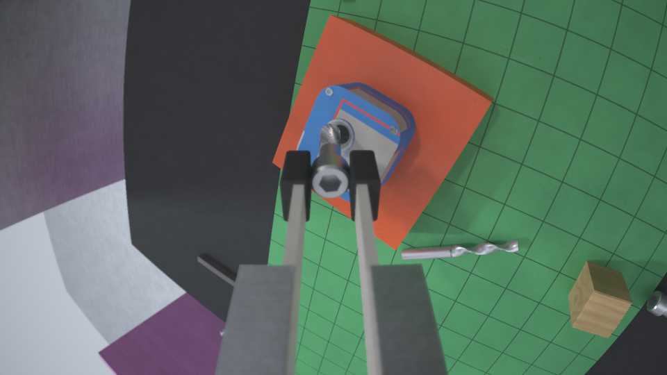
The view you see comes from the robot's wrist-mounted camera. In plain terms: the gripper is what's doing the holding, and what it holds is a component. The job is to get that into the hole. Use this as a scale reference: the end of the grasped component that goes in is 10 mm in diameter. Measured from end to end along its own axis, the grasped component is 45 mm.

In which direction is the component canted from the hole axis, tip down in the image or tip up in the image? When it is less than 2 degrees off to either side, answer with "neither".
up

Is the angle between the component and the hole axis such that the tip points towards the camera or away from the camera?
away

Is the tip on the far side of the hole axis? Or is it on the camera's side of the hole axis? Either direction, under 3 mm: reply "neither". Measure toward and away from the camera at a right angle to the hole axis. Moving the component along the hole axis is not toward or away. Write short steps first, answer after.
Tip at [330, 132], hole at [338, 135]
Gap along the axis ≈ 8.3 mm
Pushed straight in, it lands at [337, 129]
Its miss has a component of 1.6 px towards the camera
Scale that way ≈ 1.69 px/mm
Offset = 1.6 / 1.69 = 0.9 mm
So: neither
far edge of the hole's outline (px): [330, 138]
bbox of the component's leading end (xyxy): [320, 123, 339, 141]
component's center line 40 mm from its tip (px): [330, 176]
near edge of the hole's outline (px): [346, 131]
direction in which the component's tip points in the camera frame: [-0.01, -0.57, 0.82]
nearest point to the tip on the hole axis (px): [330, 138]
